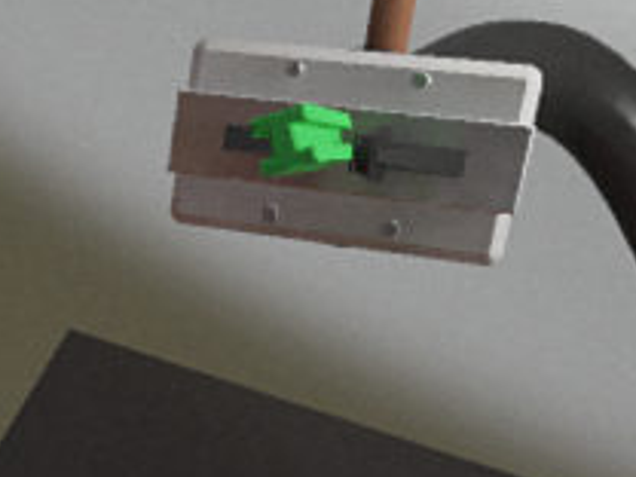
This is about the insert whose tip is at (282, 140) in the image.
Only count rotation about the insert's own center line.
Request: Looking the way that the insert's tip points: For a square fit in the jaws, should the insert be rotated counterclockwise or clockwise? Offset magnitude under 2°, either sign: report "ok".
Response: counterclockwise
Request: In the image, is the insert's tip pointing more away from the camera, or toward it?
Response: toward
